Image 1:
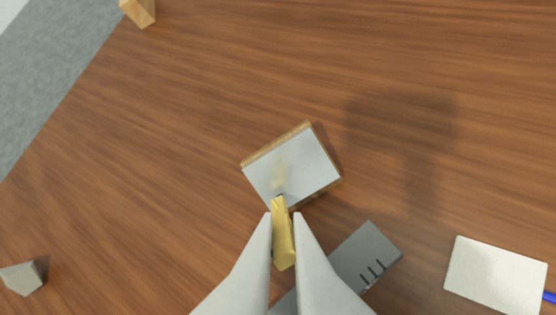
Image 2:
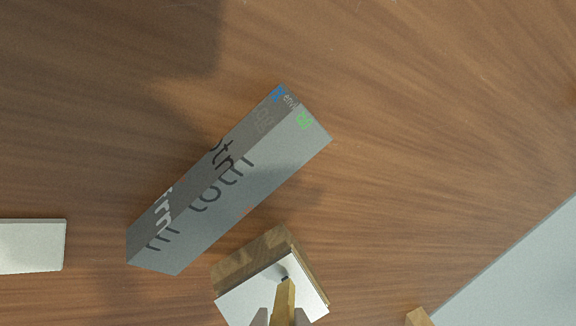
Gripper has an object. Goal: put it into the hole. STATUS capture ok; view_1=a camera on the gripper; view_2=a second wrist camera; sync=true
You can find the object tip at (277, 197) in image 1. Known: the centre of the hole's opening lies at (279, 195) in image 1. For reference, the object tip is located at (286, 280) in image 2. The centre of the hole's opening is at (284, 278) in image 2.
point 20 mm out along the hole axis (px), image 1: (279, 209)
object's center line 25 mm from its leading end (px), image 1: (280, 214)
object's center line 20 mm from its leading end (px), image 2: (284, 299)
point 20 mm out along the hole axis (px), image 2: (284, 295)
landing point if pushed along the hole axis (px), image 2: (286, 278)
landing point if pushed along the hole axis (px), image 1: (277, 196)
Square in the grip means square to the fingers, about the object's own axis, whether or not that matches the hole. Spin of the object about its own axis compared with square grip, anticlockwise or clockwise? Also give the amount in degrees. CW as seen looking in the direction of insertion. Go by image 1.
Hard to tell from this view: somewhere between 9 degrees anticlockwise and 42 degrees anticlockwise. A closer look or another angle would help.
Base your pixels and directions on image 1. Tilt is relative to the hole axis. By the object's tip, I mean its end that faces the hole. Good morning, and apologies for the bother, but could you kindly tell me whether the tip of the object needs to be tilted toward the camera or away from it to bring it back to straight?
Toward
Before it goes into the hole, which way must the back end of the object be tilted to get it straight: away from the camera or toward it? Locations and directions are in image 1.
The back end must be tilted 2° away from the camera.
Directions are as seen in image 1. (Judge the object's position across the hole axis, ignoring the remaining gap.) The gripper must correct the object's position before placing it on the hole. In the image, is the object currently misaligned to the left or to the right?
To the left
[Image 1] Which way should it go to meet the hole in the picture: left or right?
Right
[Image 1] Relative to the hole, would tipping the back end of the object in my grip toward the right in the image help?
No
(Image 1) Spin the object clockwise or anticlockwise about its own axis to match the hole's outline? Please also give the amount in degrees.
Hard to tell from this view: somewhere between 17 degrees clockwise and 16 degrees anticlockwise. I'd look again from closer, or from another side.
